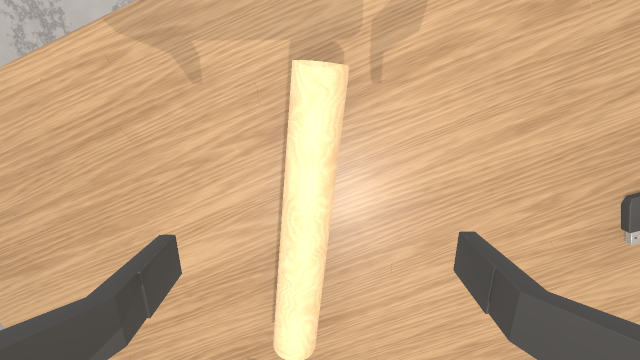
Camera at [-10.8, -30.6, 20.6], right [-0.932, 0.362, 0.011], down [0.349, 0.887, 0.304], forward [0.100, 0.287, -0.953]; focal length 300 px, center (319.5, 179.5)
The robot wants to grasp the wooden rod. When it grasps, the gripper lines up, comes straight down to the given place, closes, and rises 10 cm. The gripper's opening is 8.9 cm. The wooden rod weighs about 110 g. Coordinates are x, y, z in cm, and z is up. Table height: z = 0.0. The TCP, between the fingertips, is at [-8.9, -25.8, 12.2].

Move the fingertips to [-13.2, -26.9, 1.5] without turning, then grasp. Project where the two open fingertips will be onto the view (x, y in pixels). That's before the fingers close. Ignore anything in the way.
[303, 127] and [443, 126]

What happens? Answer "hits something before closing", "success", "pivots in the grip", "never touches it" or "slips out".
hits something before closing

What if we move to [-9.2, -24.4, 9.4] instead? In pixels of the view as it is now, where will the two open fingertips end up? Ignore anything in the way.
[229, 243] and [440, 241]

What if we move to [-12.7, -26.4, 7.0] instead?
[293, 157] and [483, 156]
